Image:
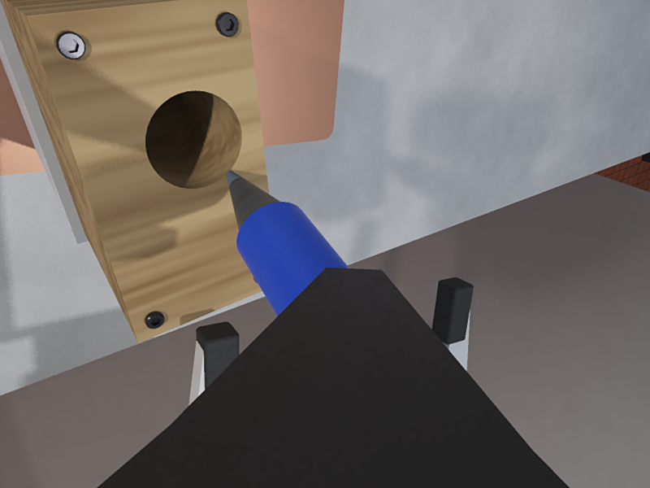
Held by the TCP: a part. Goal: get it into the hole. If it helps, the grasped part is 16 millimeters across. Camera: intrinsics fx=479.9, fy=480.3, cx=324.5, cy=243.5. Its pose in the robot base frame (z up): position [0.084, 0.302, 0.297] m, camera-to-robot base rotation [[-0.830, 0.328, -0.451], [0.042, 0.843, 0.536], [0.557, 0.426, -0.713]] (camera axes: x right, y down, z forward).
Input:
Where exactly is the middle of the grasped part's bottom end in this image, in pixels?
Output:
(229, 173)
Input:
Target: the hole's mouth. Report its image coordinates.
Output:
(196, 141)
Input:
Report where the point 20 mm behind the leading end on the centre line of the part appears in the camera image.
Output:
(262, 219)
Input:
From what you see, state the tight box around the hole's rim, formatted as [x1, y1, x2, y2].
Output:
[145, 90, 241, 188]
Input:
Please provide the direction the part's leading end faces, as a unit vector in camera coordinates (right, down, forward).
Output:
[-0.48, -0.60, 0.64]
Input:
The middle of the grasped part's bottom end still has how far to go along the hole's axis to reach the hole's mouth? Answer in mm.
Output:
1.4 mm
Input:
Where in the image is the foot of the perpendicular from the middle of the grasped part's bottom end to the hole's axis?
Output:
(198, 143)
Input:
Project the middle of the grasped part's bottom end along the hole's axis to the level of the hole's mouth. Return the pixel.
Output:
(226, 171)
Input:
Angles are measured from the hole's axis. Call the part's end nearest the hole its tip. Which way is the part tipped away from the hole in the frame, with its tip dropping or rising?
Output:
rising
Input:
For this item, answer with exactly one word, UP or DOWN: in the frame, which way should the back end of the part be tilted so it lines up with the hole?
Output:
UP
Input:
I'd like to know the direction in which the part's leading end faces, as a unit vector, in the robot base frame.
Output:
[-0.08, -0.18, -0.98]
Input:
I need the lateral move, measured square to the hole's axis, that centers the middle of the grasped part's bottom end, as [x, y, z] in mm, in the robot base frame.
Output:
[6.2, -9.1, 0.0]
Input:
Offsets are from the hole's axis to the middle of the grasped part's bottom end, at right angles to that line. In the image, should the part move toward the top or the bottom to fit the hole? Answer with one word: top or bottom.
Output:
top
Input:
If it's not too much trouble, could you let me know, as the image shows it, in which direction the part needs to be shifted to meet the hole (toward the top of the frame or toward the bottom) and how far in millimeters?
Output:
Toward the top of the frame, 8.7 mm
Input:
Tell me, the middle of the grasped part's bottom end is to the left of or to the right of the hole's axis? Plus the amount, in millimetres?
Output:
right, 6.6 mm
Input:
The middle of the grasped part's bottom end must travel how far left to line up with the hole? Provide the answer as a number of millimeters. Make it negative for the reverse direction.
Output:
+6.6
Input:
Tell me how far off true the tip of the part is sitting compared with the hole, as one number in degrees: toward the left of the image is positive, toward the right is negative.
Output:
-4.2°
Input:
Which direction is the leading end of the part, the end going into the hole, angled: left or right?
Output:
right
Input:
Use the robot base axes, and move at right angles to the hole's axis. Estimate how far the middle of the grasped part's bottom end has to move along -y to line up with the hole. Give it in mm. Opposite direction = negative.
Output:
+9.1
